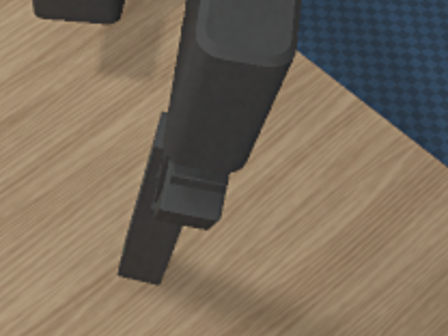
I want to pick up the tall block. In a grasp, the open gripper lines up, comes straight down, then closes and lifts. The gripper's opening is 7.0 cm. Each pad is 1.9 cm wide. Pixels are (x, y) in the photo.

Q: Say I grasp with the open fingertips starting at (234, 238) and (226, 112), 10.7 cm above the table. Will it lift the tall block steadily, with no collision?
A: No
